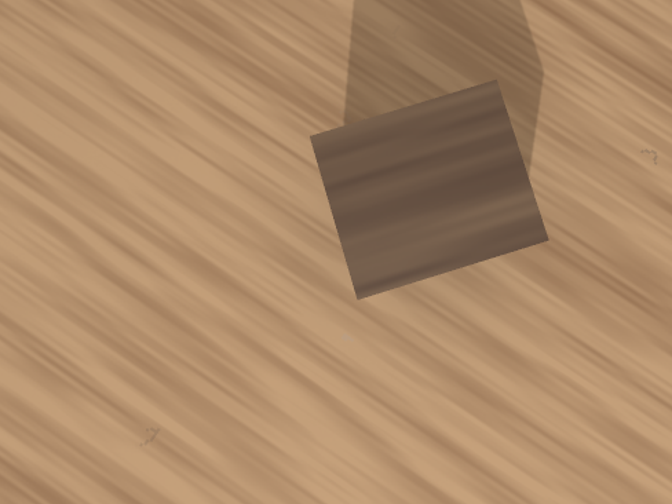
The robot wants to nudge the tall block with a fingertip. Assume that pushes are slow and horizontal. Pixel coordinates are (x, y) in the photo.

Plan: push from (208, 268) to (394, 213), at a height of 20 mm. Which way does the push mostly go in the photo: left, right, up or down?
right

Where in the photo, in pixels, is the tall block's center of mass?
(428, 199)

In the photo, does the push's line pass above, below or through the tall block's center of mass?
Through it

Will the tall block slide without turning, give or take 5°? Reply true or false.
true
